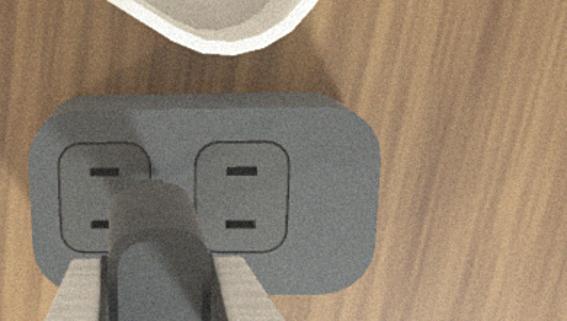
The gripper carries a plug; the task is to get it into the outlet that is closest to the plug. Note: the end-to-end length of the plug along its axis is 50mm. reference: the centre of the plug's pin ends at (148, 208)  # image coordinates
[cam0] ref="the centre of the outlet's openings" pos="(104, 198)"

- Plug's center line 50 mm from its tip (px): (159, 296)
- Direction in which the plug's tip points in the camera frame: [0.01, -0.24, 0.97]
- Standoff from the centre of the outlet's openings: 1 mm
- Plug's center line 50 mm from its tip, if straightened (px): (146, 296)
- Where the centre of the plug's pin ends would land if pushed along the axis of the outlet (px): (148, 207)
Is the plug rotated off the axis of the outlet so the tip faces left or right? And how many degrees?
Left, 3°
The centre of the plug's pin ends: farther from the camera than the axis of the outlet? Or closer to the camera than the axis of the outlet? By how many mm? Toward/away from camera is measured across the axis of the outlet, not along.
Farther, 1 mm
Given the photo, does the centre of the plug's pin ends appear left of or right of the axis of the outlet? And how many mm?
Right, 10 mm
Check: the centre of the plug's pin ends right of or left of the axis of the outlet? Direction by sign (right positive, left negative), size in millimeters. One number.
+10
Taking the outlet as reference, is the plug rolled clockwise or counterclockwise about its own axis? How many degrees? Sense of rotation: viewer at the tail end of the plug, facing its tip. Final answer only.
0°
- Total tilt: 3°
